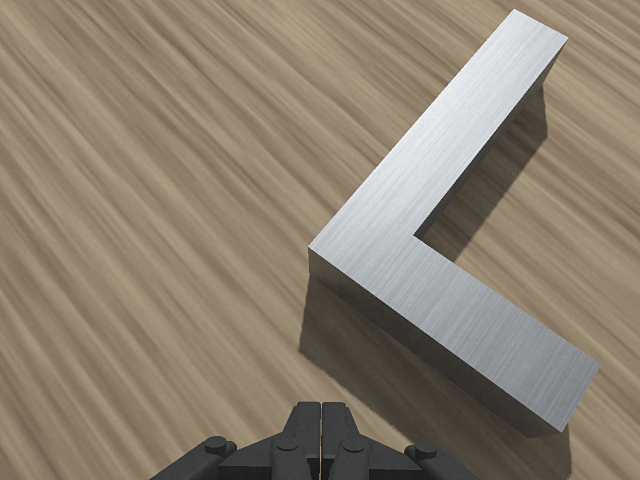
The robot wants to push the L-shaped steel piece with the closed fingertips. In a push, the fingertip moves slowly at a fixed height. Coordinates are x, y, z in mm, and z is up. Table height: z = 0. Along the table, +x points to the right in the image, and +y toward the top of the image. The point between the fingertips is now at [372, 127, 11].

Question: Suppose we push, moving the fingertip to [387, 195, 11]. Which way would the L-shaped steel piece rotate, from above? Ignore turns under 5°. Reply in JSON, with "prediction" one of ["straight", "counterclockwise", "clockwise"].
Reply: {"prediction": "clockwise"}
